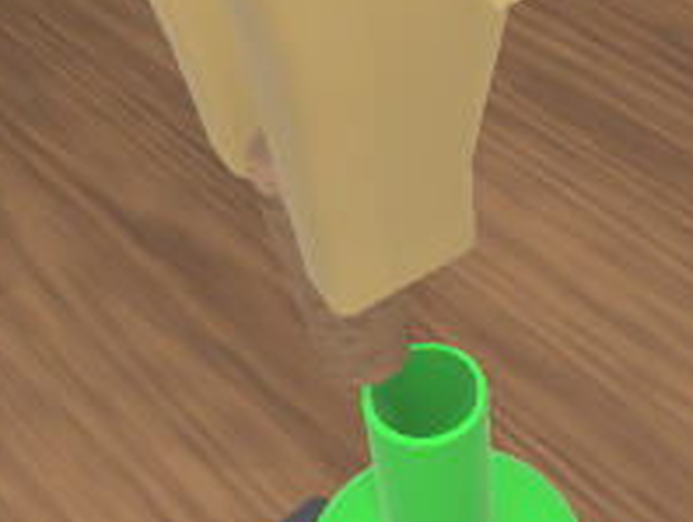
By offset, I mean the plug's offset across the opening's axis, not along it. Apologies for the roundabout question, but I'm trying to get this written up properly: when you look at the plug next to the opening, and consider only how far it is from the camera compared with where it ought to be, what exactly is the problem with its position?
It's too far from the camera
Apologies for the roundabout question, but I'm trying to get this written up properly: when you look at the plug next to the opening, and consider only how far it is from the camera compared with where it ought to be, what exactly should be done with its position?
Move it closer to the camera
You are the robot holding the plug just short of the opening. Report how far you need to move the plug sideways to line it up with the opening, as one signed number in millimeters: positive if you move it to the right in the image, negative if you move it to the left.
+7.4 mm
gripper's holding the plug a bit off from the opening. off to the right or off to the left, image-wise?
to the left
